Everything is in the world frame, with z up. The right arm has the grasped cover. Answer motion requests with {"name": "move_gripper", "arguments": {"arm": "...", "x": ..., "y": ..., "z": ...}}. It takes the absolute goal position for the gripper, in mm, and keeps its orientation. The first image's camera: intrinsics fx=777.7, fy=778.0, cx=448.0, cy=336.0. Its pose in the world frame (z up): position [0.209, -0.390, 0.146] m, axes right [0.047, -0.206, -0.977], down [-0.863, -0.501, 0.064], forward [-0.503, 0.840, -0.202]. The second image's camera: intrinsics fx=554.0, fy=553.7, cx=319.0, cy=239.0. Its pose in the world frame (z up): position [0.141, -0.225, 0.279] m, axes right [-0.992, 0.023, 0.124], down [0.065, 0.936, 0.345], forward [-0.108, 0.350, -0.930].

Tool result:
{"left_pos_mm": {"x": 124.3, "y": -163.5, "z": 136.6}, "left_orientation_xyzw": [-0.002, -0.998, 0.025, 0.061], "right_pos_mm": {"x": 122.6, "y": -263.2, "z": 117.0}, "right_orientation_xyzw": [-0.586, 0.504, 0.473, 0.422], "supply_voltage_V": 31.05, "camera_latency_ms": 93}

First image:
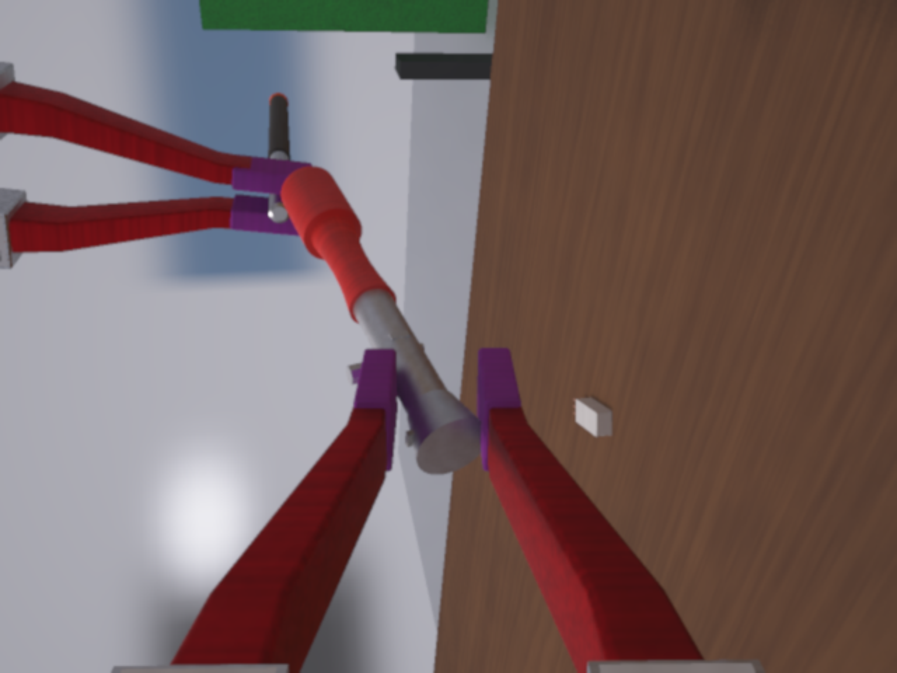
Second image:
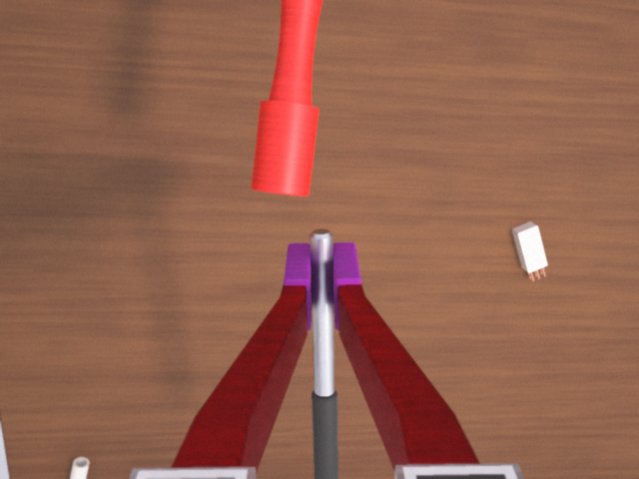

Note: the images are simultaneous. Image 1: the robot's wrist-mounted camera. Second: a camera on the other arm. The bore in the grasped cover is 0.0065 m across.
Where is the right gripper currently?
{"x": 122.6, "y": -263.2, "z": 117.0}

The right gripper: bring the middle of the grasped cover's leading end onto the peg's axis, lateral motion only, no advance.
{"name": "move_gripper", "arguments": {"arm": "right", "x": 112.9, "y": -263.0, "z": 125.2}}
